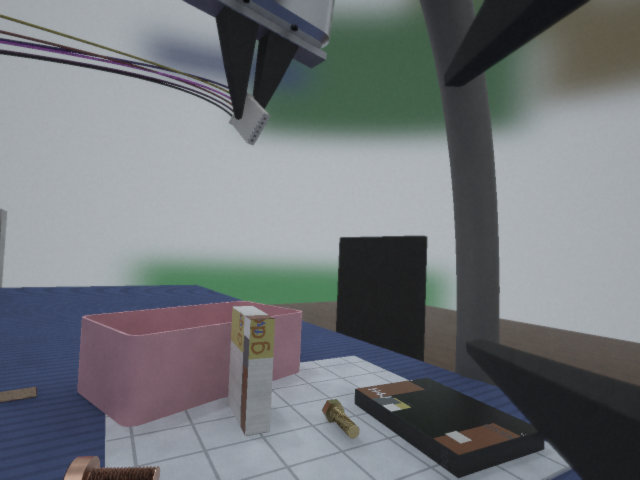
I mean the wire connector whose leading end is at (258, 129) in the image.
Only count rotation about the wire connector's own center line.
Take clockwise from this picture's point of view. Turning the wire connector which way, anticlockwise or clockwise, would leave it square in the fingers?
Anticlockwise
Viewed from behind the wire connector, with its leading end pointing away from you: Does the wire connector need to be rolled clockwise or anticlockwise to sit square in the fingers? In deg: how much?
7° clockwise
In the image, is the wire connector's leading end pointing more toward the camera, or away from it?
Toward
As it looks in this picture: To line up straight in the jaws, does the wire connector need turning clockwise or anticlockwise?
Anticlockwise
